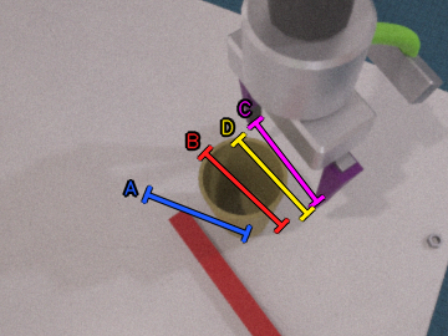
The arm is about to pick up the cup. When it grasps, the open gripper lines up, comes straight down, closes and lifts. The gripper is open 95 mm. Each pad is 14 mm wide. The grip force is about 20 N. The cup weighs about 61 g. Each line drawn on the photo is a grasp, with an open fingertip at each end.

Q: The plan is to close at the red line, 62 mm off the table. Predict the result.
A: It's held firmly, and lifts cleanly.
